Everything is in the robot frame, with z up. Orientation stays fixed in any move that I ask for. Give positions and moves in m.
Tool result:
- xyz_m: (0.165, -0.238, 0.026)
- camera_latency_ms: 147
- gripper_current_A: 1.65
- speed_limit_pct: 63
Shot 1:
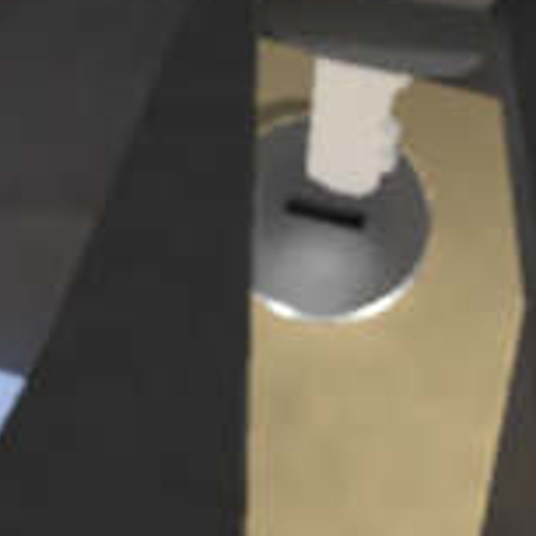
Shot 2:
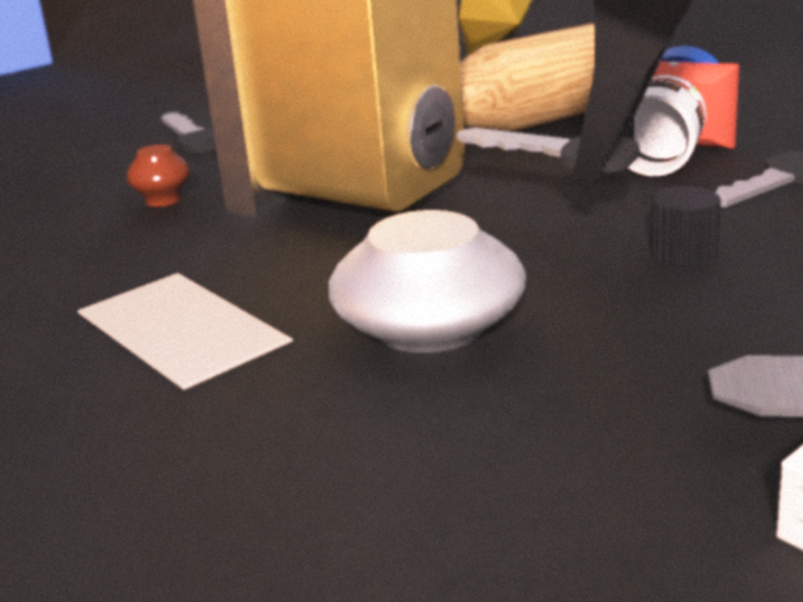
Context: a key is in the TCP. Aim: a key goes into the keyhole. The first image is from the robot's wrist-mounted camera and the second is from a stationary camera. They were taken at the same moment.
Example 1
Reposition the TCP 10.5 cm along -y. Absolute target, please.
(0.165, -0.343, 0.026)
